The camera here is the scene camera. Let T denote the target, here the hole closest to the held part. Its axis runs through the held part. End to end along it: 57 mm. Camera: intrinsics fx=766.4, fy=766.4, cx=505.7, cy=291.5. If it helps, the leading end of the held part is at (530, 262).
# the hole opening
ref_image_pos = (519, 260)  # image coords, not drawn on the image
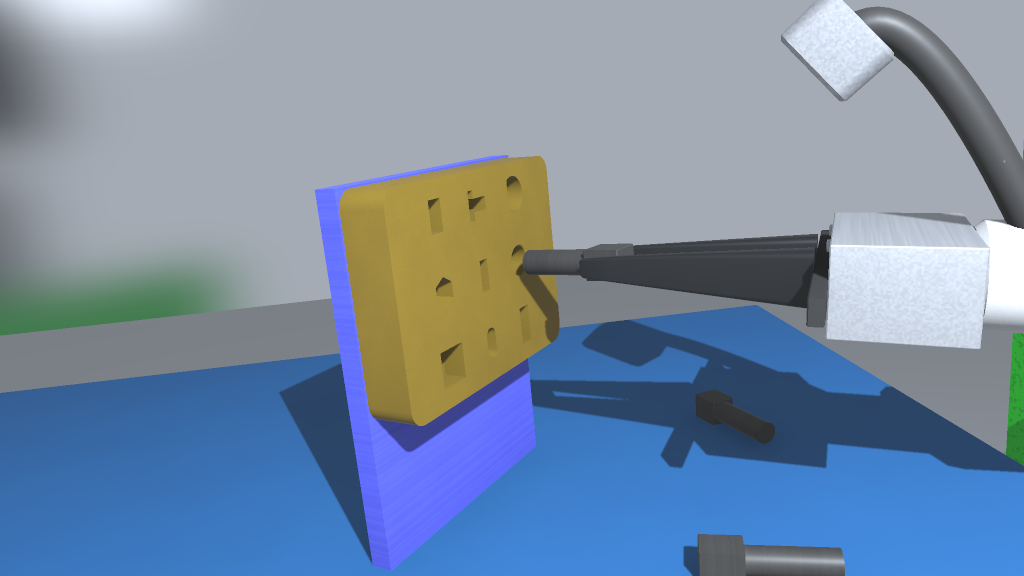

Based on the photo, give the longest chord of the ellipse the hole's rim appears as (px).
30 px
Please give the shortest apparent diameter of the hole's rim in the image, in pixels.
15 px
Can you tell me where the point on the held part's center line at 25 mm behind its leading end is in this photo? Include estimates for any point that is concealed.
(570, 262)
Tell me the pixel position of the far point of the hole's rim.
(526, 260)
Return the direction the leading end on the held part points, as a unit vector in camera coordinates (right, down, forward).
[-0.76, -0.02, 0.65]
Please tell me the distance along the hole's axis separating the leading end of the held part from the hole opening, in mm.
7.5 mm
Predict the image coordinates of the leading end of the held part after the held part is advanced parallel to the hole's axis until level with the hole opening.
(517, 262)
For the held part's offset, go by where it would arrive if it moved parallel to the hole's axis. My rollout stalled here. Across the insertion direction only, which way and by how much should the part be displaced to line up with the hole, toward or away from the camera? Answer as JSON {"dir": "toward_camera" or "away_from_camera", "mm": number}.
{"dir": "away_from_camera", "mm": 1.7}
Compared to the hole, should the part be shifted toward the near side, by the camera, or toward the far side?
Toward the far side, 1.7 mm.
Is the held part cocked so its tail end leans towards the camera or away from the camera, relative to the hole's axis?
Towards
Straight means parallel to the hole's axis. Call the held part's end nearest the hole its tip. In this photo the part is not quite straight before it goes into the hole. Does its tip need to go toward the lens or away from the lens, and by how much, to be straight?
Toward the lens, 9°
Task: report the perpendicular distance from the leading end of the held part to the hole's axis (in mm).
1.9 mm
